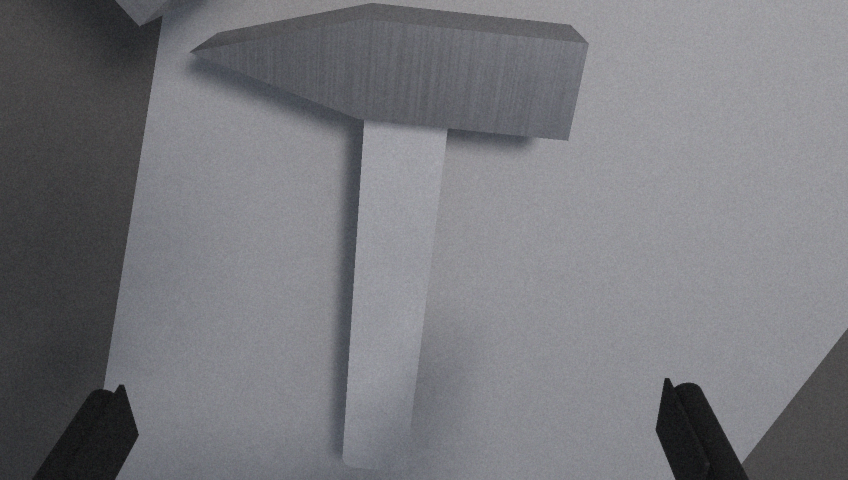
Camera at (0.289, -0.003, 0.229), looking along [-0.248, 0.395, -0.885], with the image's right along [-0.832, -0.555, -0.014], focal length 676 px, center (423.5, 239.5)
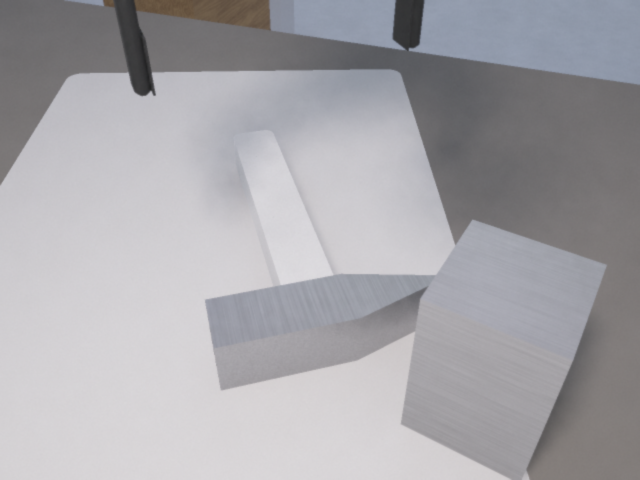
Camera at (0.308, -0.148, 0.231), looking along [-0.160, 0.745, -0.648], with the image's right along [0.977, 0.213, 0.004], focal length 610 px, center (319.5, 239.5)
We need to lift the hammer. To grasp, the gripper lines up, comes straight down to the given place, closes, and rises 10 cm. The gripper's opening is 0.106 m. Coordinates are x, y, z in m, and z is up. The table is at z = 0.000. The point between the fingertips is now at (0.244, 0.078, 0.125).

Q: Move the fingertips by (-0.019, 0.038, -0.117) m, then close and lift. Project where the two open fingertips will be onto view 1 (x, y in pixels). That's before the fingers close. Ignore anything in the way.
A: (261, 284) and (538, 280)

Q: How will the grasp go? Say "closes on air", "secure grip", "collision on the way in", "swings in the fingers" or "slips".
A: swings in the fingers
